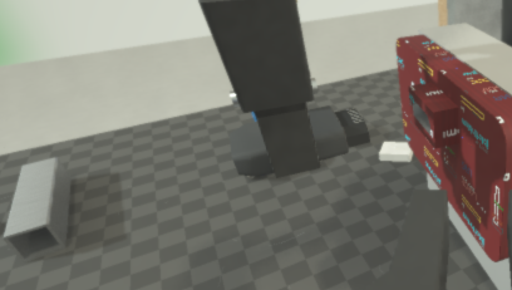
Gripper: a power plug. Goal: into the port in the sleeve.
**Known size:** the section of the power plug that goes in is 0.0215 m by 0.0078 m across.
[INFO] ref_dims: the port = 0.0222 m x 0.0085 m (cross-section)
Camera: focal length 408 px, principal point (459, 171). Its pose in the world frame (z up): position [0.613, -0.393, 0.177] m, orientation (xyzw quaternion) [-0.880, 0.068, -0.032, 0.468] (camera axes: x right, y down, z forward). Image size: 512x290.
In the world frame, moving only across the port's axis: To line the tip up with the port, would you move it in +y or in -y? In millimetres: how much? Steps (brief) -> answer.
Move down in the image ≈ 2.5 mm, along [0.13, -0.44, -0.89]
Move away from the camera ≈ 2.7 mm, along [-0.25, 0.85, -0.45]
y: 2.5 × -0.44 + 2.7 × 0.85 = 1.2 mm
Answer: 1.2 mm +y
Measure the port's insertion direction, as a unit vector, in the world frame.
[0.96, 0.28, 0.00]
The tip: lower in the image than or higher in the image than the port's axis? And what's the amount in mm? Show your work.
Tip at (361, 122), port at (421, 116)
Gap along the axis ≈ 26.9 mm
Pushed straight in, it lands at (421, 110)
Its miss has a component of 5.6 px up in the image
Scale that way ≈ 2.27 px/mm
Offset = 5.6 / 2.27 = 2.5 mm
Answer: 2.5 mm higher
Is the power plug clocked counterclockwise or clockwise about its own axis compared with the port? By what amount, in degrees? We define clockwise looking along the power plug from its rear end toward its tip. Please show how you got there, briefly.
Across its tip, its midline runs from (360, 114) to (363, 130)
Matched to the port, that would run from (360, 114) to (363, 130)
So it's rolled about 0°
Answer: 0°
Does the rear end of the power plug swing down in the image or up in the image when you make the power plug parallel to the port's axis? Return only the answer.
Up
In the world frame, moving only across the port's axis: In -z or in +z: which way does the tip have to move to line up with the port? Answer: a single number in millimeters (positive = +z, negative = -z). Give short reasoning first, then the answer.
Move down in the image ≈ 2.5 mm, along [0.13, -0.44, -0.89]
Move away from the camera ≈ 2.7 mm, along [-0.25, 0.85, -0.45]
z: 2.5 × -0.89 + 2.7 × -0.45 = -3.4 mm
Answer: -3.4
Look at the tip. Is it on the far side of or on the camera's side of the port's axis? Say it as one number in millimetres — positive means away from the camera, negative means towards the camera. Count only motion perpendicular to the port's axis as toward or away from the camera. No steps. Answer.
-2.7
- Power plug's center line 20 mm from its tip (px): (313, 134)
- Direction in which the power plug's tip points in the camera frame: [0.89, -0.28, 0.36]
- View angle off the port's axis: 73°
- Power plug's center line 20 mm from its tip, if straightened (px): (312, 132)
